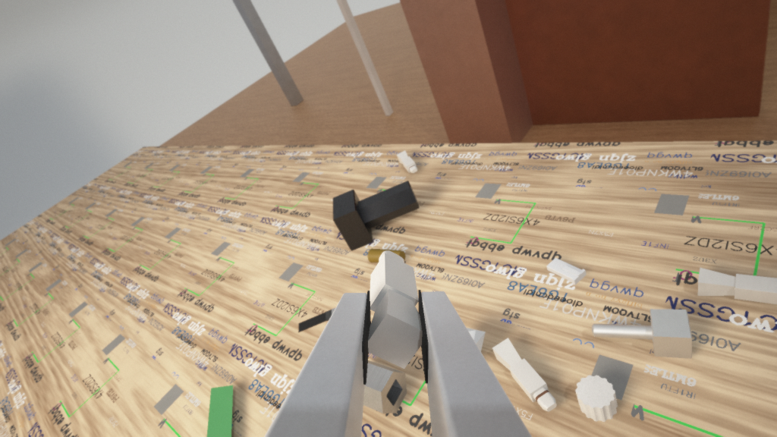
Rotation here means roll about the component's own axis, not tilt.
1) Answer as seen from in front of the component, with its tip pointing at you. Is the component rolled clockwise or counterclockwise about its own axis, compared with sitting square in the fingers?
counterclockwise
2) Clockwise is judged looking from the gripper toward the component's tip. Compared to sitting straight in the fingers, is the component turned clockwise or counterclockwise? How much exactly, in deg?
clockwise, 31°
